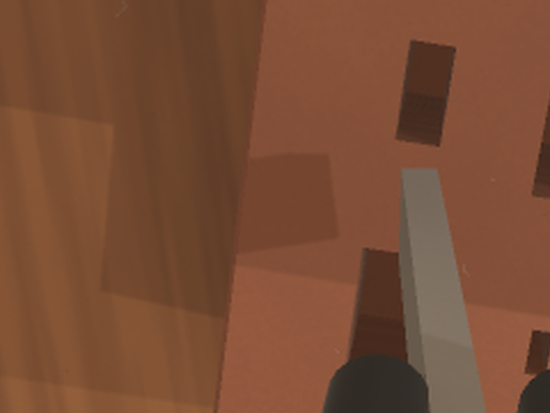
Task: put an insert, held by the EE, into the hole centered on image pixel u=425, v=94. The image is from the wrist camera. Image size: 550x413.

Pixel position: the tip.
(417, 211)
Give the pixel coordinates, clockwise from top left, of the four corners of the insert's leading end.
(401, 166), (436, 167), (432, 253), (398, 254)
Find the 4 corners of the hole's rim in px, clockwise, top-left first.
(410, 39), (456, 47), (439, 147), (394, 139)
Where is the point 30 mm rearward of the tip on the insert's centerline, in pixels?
(439, 365)
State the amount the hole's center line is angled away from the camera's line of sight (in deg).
15°
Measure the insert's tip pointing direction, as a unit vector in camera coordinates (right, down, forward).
[-0.10, -0.31, 0.94]
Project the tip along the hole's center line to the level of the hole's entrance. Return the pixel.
(420, 187)
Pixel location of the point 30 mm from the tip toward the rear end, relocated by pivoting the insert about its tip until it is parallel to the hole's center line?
(400, 338)
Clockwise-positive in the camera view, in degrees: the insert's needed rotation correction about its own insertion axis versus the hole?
7°
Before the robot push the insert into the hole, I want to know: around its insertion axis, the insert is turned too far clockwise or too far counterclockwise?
Too far counterclockwise
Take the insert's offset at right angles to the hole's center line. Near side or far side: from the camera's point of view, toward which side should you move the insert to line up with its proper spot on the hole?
Near side
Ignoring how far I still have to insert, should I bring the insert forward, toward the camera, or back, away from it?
I should bring it forward.
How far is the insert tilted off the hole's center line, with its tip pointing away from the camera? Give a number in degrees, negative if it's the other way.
-4
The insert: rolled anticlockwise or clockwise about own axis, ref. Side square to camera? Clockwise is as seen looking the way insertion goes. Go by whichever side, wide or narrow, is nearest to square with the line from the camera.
clockwise
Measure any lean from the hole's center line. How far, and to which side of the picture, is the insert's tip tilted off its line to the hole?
7° to the left
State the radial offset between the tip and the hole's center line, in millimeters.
12.1 mm
